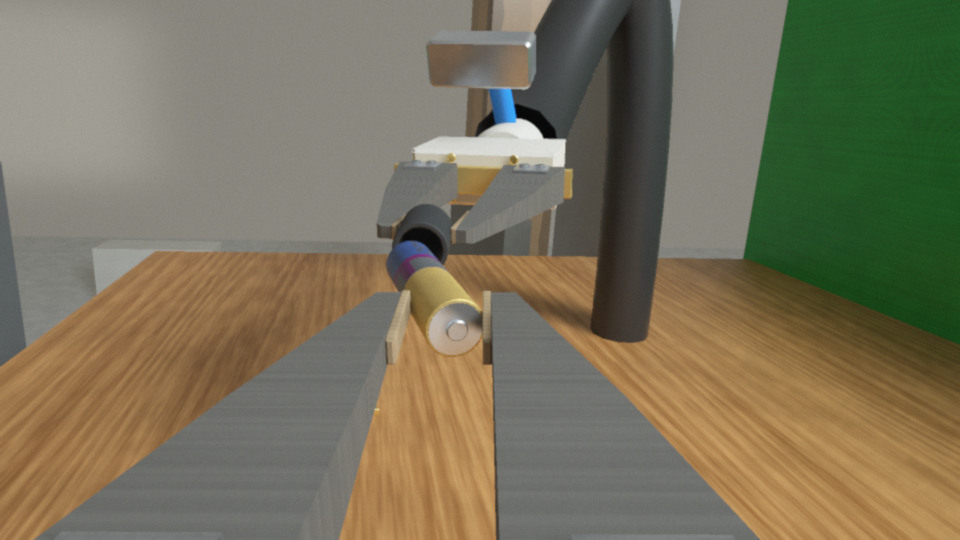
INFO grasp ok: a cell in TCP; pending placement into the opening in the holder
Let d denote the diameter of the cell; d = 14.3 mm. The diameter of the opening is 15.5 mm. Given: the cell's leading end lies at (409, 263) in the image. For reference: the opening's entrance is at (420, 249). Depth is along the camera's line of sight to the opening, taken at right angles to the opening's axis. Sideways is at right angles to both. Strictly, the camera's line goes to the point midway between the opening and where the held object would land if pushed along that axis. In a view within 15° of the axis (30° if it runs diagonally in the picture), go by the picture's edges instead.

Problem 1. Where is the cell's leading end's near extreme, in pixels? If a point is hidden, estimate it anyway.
(416, 241)
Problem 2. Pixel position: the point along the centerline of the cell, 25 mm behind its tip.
(429, 291)
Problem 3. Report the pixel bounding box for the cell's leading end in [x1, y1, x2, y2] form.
[385, 240, 432, 285]
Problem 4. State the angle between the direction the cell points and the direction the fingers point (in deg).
19
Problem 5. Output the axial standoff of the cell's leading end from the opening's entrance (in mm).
26.8
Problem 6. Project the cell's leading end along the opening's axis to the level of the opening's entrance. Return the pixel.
(418, 238)
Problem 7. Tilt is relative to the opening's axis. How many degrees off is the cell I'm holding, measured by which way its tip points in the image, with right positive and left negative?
-18°
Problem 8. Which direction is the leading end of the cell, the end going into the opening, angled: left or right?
left
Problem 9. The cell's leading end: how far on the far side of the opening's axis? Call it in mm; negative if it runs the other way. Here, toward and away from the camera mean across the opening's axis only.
-3.5
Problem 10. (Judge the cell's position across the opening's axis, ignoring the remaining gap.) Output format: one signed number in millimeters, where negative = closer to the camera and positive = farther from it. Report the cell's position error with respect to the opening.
-3.5
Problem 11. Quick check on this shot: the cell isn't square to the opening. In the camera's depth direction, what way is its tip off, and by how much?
Away from the camera, 7°
